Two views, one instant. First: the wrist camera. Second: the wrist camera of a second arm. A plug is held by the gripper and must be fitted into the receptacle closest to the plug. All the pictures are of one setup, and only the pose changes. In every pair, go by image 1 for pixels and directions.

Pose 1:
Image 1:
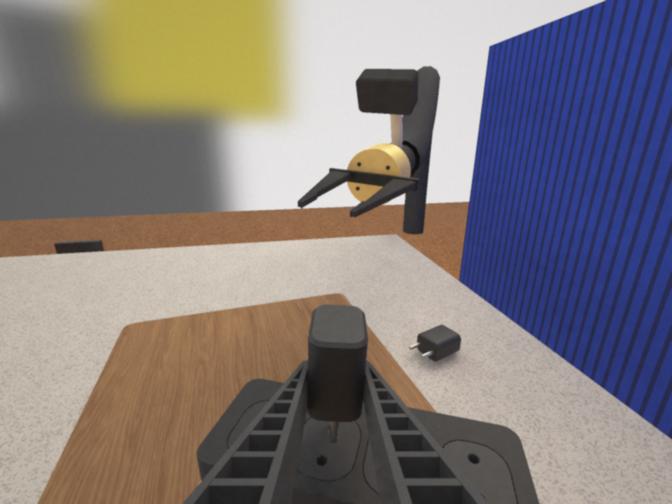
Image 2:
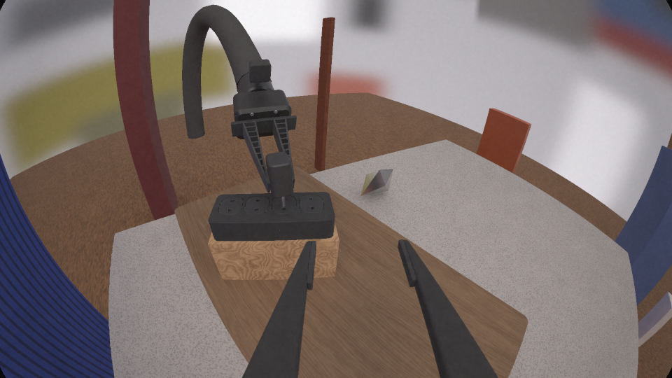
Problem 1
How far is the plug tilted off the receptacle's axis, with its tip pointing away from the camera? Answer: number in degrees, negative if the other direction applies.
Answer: 0
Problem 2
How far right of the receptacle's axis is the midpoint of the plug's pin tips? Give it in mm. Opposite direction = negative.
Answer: 3.0
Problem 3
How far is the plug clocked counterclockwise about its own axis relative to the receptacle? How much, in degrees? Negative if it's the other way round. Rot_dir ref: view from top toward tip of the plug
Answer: 14
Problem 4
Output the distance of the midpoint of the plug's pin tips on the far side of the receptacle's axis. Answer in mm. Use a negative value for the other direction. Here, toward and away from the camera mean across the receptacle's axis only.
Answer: 4.3
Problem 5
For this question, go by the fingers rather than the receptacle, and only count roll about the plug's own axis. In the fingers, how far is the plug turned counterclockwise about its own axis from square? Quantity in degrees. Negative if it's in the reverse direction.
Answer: -1
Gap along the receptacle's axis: 7.7 mm

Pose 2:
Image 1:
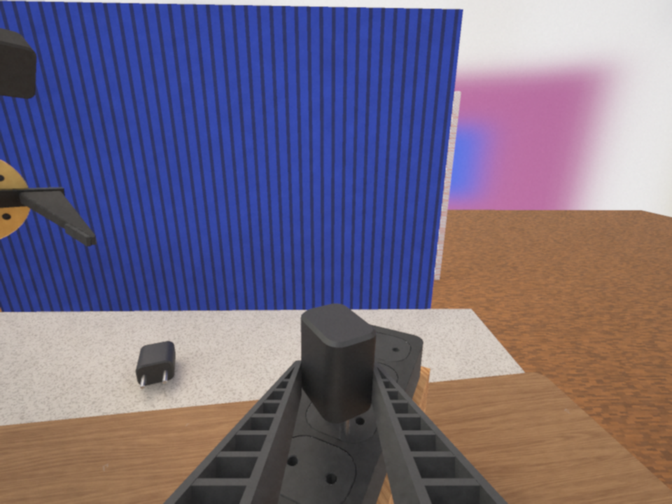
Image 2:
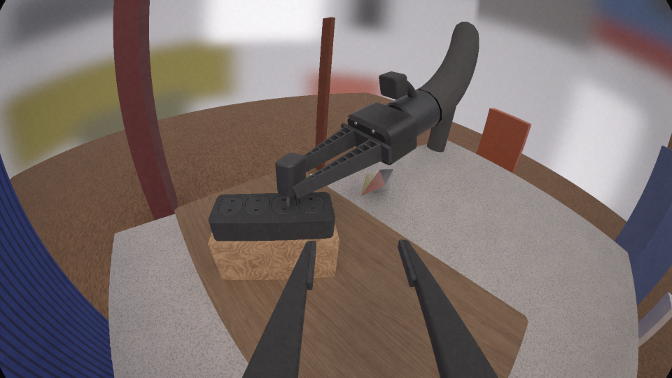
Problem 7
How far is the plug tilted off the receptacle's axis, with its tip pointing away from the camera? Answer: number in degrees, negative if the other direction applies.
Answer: -1
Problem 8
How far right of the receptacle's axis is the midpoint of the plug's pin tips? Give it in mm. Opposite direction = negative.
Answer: -4.5
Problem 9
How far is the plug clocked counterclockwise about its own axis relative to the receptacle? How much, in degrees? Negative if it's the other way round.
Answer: -34
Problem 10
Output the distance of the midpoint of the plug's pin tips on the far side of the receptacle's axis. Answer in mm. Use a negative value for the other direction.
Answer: -9.9
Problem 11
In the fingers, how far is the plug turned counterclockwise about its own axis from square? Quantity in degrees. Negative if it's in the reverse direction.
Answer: 31
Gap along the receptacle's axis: 3.6 mm
